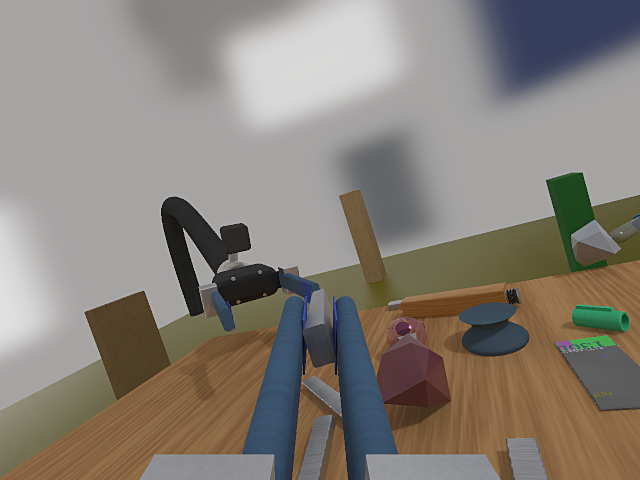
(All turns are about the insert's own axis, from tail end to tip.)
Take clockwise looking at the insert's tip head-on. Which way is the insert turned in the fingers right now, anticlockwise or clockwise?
clockwise
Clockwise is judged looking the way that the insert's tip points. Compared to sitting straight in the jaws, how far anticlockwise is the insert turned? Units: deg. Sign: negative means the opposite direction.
18
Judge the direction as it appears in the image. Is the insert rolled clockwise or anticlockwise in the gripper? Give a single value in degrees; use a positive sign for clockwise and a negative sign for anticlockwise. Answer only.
-18
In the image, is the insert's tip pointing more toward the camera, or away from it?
away
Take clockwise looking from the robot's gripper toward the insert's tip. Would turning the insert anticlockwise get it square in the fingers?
no
